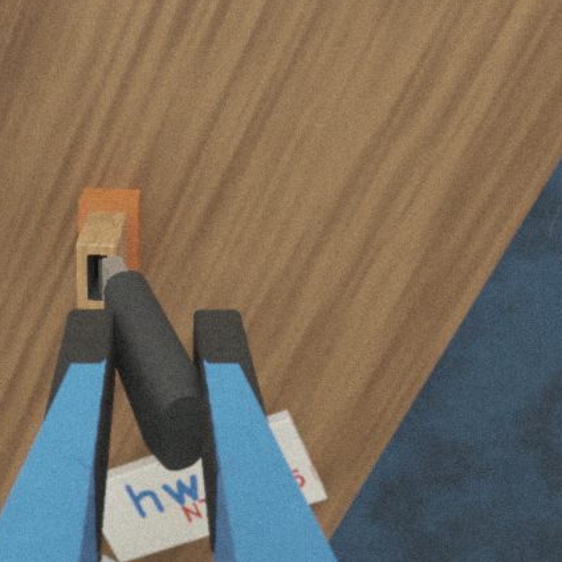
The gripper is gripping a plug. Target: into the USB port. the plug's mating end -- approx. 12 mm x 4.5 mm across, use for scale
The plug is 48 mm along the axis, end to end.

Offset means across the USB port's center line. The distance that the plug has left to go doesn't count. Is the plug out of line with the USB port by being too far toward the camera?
Yes
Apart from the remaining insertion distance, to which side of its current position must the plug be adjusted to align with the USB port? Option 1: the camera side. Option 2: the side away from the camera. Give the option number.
2
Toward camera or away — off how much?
5 mm toward the camera.
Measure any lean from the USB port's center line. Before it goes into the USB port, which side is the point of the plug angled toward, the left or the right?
It's angled toward the left.
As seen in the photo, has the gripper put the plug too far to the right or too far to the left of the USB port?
It has put it too far to the right.
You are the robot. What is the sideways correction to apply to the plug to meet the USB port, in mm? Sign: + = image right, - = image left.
-3 mm
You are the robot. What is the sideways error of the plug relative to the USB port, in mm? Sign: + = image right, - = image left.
+3 mm
